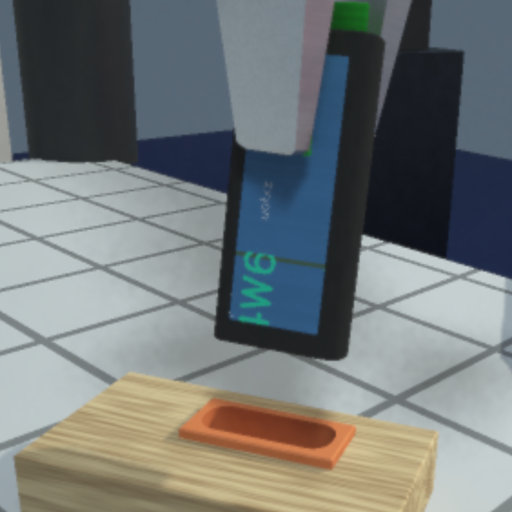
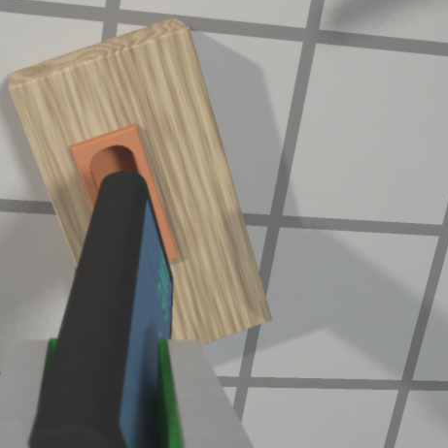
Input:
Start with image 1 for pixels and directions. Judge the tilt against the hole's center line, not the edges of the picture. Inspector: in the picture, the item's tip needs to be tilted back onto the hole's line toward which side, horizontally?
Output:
Right
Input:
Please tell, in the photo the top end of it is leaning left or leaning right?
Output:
right
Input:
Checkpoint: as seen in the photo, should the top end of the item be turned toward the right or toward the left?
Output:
left
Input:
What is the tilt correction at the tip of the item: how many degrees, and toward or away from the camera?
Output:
13° away from the camera
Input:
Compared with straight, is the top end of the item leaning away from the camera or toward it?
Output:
Away
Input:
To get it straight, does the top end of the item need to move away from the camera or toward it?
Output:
Toward
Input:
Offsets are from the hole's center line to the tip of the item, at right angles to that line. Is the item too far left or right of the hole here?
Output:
right
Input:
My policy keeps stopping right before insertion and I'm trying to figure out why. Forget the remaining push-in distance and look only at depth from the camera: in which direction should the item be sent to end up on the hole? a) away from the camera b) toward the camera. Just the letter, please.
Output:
a
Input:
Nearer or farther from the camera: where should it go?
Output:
farther
